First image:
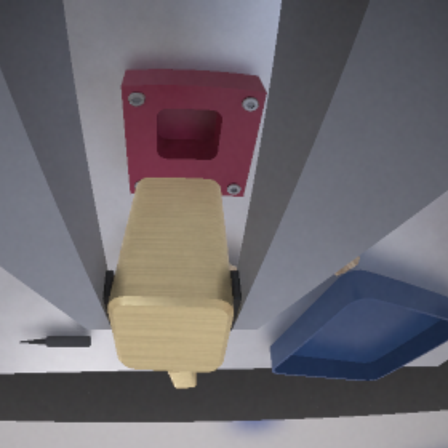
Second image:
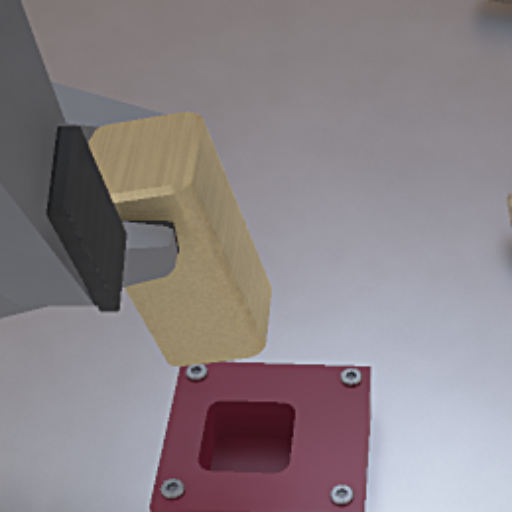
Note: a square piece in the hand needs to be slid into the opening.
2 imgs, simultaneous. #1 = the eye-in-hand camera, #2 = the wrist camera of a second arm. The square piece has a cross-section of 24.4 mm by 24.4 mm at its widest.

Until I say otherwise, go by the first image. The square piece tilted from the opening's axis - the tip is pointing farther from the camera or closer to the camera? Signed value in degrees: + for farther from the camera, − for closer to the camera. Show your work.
If it were straight, the square piece would be seen about 43° from end-on
It's seen about 32° from end-on
Its tail end leans 43 - 32 = 11° closer to the camera, so its tip points farther from the camera
So: 11
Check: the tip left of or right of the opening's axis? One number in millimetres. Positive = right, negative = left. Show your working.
Tip at [178, 210], opening at [188, 135]
Gap along the axis ≈ 47.5 mm
Pushed straight in, it lands at [176, 132]
Its miss has a component of 11.5 px left
Scale that way ≈ 2.56 px/mm
Offset = 11.5 / 2.56 = 4.5 mm
So: -4.5
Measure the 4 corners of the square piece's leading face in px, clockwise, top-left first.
[140, 179], [217, 181], [211, 240], [143, 238]
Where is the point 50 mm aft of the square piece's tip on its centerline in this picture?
[170, 339]
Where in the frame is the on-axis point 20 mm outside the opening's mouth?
[190, 162]
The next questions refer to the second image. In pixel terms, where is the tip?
[220, 325]
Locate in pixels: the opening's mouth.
[247, 435]
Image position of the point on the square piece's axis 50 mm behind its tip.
[138, 156]
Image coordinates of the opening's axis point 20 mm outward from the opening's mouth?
[239, 388]
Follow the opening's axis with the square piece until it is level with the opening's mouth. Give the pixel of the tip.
[242, 448]
